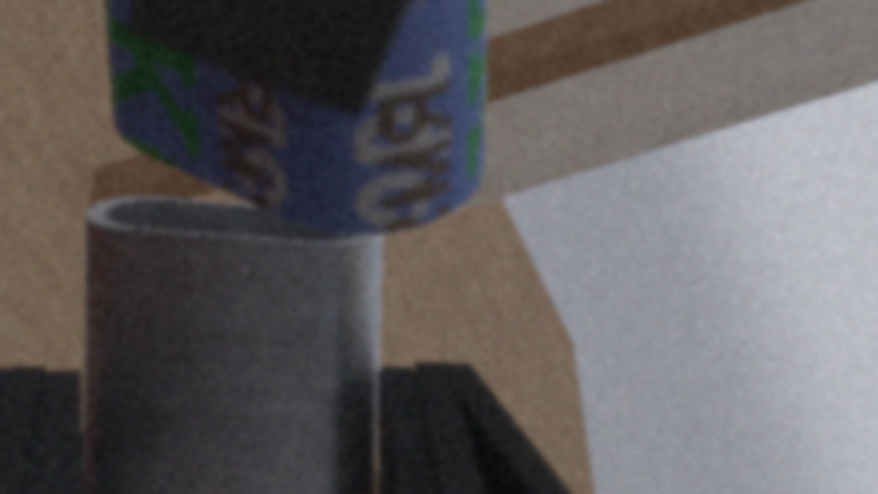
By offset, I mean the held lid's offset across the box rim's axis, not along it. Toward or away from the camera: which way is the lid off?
Toward the camera
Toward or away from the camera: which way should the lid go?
Away from the camera
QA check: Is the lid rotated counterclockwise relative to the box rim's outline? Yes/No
No
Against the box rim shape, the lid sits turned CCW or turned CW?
CW
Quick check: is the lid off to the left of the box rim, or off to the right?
It's off to the right.
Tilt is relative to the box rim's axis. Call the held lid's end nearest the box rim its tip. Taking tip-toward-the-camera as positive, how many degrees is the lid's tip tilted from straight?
-16 degrees
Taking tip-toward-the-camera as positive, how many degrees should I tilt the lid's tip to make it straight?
16 degrees
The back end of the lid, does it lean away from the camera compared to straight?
No
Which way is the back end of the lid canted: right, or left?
It's canted left.
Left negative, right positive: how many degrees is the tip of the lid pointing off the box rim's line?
3°
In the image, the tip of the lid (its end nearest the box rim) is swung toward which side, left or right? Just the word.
right
